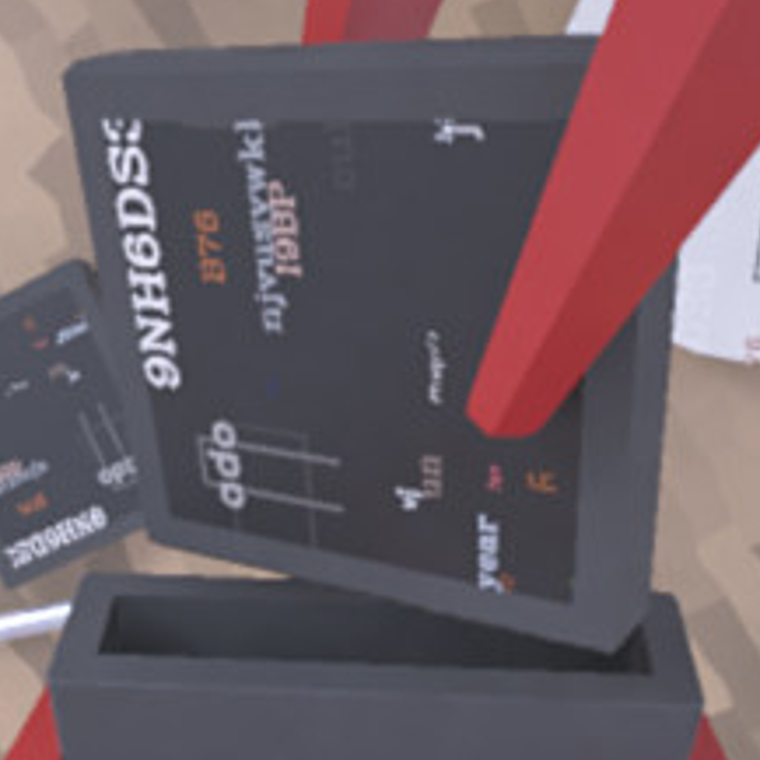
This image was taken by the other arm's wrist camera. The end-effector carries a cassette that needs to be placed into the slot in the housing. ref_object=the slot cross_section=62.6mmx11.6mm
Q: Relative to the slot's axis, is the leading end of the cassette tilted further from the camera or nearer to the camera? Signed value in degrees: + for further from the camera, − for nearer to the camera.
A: -7

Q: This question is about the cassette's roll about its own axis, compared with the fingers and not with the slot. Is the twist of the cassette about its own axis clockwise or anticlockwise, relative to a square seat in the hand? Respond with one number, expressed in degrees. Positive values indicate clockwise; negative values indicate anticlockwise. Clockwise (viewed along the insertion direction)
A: -28

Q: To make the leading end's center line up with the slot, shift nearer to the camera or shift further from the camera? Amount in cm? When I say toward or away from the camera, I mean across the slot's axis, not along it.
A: Nearer, 0.05 cm

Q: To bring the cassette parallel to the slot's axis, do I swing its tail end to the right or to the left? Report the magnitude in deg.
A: Right, 5°

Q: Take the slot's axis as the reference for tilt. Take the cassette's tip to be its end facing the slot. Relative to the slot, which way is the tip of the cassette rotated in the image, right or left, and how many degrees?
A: Right, 5 degrees

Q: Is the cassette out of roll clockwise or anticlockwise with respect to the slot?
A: Clockwise

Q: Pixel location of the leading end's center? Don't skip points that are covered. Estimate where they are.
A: (375, 580)

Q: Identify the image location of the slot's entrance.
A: (372, 633)

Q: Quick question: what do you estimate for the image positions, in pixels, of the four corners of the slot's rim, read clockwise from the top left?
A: (114, 594), (640, 613), (654, 675), (96, 654)

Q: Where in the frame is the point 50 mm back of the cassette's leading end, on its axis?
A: (342, 72)

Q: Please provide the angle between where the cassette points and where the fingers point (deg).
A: 25°

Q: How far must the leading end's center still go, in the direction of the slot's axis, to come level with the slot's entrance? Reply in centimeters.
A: 0.70 cm

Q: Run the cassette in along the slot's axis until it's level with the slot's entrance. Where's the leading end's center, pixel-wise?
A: (373, 630)

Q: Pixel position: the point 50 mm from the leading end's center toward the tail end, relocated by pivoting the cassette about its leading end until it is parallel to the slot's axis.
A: (397, 83)
